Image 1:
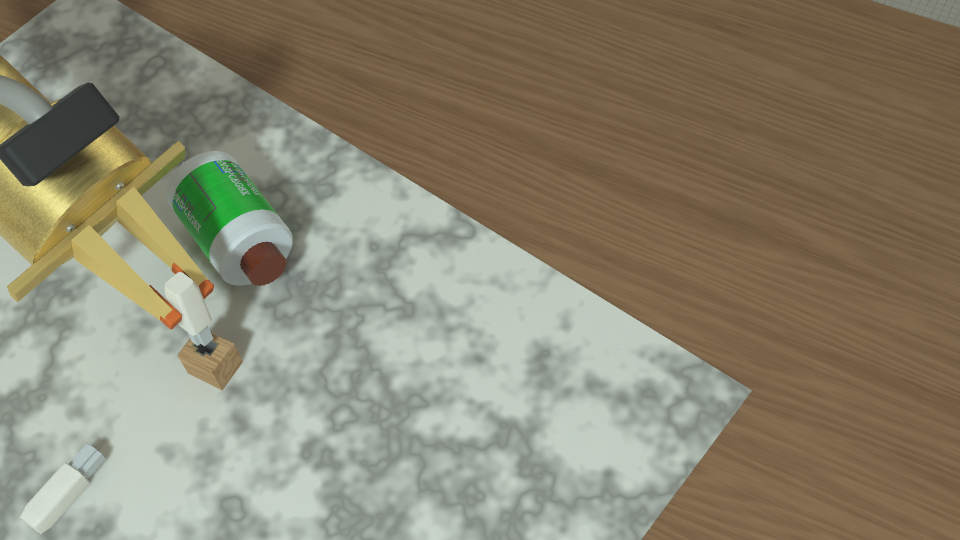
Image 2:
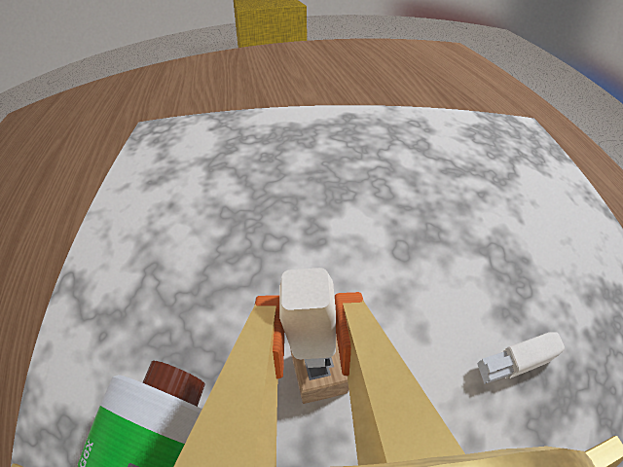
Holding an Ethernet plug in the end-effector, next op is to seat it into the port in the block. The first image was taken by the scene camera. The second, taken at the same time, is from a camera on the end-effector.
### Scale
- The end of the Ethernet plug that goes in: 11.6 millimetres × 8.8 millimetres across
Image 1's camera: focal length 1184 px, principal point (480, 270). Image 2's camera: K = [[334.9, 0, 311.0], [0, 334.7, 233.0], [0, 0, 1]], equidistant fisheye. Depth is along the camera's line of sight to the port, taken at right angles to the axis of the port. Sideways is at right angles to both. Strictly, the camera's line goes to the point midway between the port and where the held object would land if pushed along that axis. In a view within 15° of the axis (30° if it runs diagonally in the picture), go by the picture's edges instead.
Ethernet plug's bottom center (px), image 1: (202, 337)
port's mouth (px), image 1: (205, 345)
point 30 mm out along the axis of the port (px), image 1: (190, 317)
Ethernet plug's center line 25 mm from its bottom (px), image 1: (191, 311)
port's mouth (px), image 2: (316, 362)
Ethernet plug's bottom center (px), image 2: (315, 353)
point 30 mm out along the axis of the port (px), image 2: (317, 333)
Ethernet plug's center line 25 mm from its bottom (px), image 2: (311, 328)
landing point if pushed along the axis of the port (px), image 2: (315, 360)
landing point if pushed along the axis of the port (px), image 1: (206, 345)
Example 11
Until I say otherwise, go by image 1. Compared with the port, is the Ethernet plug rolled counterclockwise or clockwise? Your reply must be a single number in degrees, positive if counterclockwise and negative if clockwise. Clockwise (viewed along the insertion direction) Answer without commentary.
-11
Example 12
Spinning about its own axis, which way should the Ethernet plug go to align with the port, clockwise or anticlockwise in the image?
It should go anticlockwise.
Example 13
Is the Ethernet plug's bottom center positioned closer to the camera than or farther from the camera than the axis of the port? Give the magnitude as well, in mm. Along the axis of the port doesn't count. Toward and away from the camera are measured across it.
1 mm closer
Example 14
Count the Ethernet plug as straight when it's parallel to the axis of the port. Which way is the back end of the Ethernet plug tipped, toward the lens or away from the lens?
Away from the lens
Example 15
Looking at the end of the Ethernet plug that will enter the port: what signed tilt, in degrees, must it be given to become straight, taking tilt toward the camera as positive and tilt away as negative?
-3°
